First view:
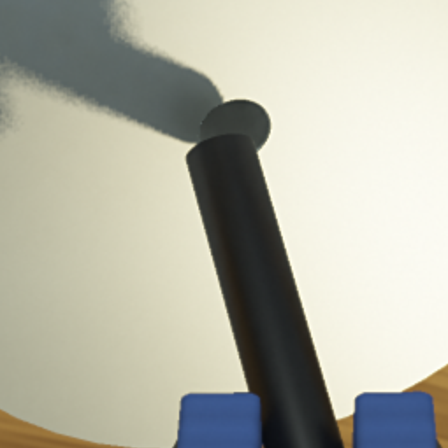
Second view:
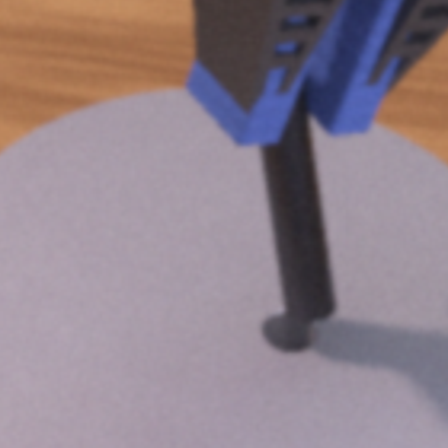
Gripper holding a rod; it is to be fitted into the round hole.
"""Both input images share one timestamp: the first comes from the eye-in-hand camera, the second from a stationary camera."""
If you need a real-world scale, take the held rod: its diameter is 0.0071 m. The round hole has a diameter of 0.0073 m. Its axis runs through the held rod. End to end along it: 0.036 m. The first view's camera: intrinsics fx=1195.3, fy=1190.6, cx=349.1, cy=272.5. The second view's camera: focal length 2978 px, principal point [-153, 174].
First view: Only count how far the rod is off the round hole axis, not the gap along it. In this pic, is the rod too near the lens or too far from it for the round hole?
Too near
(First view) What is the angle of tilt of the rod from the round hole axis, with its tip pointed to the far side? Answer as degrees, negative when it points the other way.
-26
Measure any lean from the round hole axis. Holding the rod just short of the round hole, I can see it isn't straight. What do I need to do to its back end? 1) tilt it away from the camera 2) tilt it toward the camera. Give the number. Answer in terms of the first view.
2
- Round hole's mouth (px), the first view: [234, 131]
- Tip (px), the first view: [220, 151]
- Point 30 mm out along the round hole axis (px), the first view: [332, 323]
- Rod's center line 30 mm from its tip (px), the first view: [301, 437]
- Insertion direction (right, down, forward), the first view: [-0.34, -0.63, 0.70]
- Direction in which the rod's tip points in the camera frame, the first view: [-0.28, -0.91, 0.32]
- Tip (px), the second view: [311, 310]
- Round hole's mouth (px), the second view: [289, 331]
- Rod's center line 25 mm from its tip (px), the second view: [286, 143]
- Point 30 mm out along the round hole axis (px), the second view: [314, 184]
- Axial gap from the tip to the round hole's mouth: 3.7 mm
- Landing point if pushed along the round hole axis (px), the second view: [308, 327]
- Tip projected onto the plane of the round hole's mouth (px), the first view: [210, 131]
